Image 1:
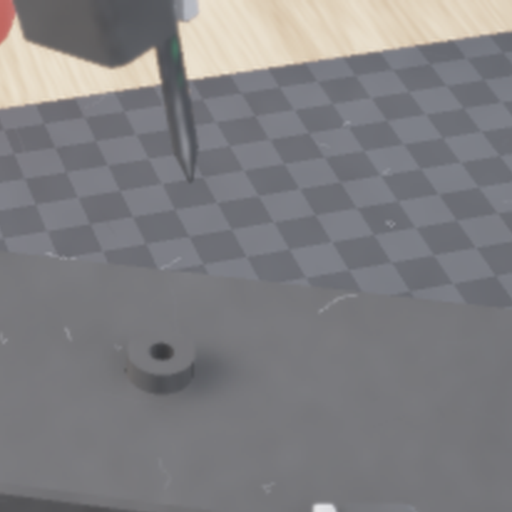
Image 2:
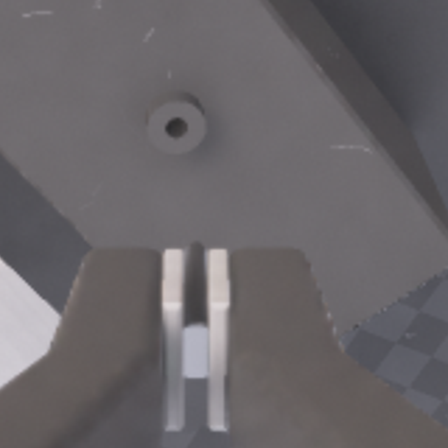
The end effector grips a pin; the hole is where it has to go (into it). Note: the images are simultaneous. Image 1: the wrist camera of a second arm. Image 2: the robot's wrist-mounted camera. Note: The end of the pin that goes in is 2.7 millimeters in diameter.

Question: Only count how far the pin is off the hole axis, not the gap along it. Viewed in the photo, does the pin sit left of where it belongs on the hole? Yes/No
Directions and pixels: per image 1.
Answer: No

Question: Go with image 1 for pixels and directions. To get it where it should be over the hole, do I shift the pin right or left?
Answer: left

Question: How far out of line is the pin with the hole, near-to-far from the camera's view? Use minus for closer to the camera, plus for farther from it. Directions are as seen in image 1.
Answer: -1.4 mm

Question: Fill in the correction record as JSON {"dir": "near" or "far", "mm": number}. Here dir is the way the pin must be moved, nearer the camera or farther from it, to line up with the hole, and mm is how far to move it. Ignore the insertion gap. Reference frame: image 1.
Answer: {"dir": "far", "mm": 1.4}

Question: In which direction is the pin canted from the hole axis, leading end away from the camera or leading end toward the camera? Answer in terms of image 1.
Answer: Toward

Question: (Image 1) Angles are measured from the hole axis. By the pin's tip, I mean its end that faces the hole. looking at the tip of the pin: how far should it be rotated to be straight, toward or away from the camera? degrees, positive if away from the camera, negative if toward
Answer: +3°

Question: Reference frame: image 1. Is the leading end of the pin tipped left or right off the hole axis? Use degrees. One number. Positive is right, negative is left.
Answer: +13

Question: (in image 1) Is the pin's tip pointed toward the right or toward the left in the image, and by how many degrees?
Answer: Toward the right, 13°
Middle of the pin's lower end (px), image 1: (191, 182)
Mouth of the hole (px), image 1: (161, 351)
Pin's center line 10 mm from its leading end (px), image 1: (176, 96)
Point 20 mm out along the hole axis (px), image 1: (172, 213)
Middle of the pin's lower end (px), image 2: (195, 241)
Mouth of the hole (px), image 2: (176, 128)
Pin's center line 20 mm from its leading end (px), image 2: (195, 307)
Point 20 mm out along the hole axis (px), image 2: (191, 205)
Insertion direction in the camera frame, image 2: [-0.10, -0.59, 0.80]
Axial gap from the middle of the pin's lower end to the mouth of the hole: 25.0 mm
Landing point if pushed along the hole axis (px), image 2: (177, 142)
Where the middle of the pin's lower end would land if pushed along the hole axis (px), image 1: (175, 360)
